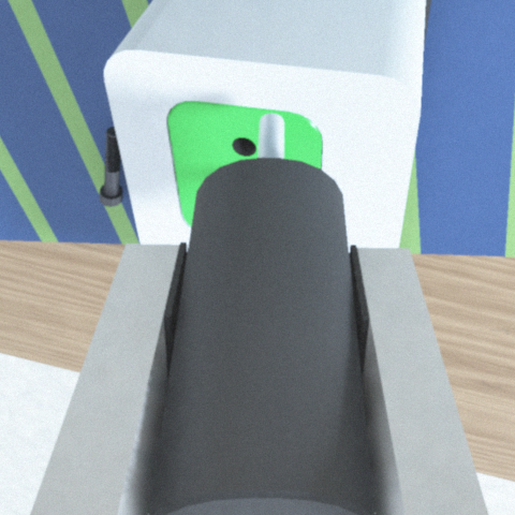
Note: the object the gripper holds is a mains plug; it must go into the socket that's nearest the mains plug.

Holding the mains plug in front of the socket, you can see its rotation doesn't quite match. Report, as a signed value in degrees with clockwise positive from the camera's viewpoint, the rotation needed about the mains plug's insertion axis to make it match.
-2 degrees
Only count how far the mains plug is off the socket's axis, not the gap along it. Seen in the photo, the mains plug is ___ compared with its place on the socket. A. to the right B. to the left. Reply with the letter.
A
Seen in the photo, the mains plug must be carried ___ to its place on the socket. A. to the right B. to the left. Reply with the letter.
B
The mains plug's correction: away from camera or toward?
Away from the camera.
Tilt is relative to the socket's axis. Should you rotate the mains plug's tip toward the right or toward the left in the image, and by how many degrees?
Toward the right, 11°
